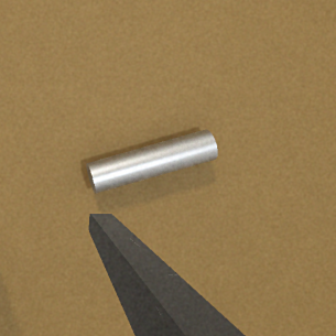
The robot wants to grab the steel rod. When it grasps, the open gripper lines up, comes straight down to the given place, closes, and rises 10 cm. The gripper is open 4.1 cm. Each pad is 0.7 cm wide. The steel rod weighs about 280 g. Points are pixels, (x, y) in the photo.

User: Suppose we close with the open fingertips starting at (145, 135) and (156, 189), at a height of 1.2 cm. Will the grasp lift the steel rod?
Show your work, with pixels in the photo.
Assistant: Way in: clear.
The fingers overlap it by 1.0 cm from their tips.
Width at the pads: 2.1 cm
Once gripped, the pads press on it about 5° from head-on.
Weight: about 280 g
Center of mass: (150, 161), 0.0 cm horizontally from the middle of where it's gripped
The pads can hold that.
Answer: Yes.
